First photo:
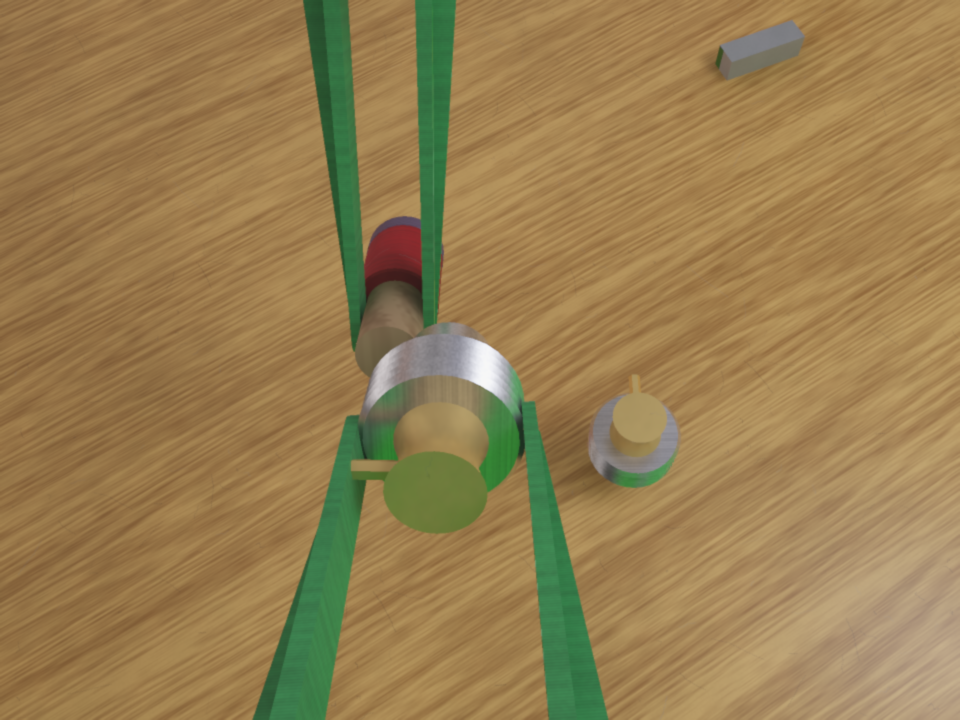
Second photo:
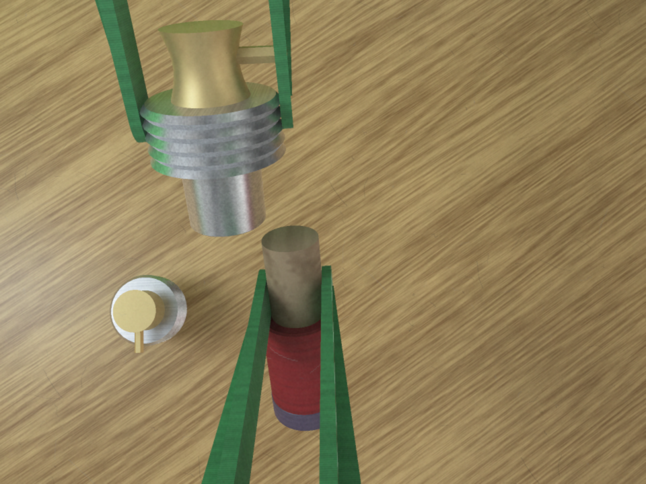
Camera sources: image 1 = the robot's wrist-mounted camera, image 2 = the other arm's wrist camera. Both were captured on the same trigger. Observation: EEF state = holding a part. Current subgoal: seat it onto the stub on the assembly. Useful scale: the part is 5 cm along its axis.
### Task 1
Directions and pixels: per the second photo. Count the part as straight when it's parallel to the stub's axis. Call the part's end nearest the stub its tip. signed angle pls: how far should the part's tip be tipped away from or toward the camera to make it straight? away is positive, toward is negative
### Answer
-2°
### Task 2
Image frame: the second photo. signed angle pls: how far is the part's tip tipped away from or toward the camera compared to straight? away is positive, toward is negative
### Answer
+2°
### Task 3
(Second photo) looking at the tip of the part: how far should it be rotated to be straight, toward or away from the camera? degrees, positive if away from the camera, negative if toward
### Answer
-2°
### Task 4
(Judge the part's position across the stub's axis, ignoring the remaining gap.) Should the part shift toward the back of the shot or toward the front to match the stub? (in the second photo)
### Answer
Toward the back
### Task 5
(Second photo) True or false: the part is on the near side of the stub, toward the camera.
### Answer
True
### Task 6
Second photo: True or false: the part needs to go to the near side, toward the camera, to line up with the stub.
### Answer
False
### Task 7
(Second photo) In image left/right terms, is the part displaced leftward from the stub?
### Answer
Yes
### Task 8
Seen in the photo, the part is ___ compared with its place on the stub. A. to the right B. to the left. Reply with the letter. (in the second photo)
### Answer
B
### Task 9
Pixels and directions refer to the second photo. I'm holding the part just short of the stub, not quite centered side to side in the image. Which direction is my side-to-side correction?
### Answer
Rightward.
